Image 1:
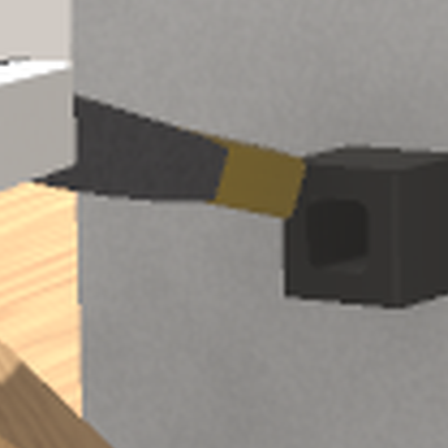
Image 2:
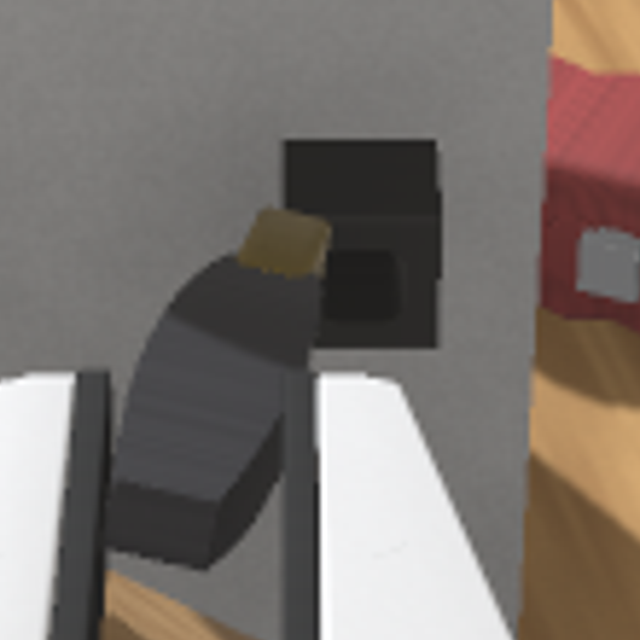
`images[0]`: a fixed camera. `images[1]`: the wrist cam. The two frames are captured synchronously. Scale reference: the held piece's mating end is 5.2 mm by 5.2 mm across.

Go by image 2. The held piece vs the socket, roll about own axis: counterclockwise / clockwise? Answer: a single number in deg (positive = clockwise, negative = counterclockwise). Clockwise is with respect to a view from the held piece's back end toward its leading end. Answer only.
10
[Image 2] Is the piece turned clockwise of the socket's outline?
Yes.
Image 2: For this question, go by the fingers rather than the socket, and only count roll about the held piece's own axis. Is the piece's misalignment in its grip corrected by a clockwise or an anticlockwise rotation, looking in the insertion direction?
Anticlockwise
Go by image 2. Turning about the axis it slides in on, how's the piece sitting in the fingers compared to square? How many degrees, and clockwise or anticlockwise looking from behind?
11 degrees clockwise
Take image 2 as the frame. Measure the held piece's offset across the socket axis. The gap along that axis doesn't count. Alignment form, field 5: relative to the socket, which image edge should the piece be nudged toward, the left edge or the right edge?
Right edge
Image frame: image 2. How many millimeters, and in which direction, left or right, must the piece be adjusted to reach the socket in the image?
4.9 mm, right
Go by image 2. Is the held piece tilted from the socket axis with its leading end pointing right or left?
Right
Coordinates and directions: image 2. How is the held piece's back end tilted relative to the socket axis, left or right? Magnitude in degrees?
Left, 8°
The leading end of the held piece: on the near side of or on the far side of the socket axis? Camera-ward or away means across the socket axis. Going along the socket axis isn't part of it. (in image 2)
Near side
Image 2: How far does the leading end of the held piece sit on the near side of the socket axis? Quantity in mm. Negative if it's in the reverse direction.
4.1
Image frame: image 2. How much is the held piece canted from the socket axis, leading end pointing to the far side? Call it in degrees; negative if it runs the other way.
15
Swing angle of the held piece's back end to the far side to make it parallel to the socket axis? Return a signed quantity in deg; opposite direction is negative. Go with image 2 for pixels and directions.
15
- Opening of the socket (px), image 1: (337, 235)
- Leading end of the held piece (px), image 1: (277, 183)
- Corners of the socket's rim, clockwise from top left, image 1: (306, 196), (368, 201), (369, 275), (307, 268)
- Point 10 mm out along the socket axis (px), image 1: (267, 254)
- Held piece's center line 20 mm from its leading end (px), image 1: (106, 147)
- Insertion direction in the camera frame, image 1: [0.63, -0.14, 0.76]
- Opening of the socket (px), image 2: (361, 286)
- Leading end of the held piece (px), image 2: (289, 246)
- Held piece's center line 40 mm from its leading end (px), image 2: (188, 462)
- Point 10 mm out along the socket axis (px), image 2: (364, 369)
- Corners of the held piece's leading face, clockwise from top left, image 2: (260, 203), (333, 220), (319, 289), (246, 273)
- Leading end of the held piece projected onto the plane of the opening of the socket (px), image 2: (289, 238)
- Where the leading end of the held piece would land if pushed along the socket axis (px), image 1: (284, 181)
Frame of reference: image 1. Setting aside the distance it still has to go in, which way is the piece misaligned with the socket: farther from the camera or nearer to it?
Farther
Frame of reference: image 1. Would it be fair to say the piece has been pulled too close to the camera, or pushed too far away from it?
pushed
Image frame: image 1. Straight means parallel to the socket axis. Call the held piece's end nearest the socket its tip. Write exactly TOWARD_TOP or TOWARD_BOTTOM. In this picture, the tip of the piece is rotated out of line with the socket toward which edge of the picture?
TOWARD_BOTTOM
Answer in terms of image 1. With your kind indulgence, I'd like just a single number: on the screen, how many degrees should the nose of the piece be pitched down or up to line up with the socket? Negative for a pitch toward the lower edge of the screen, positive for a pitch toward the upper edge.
+17°
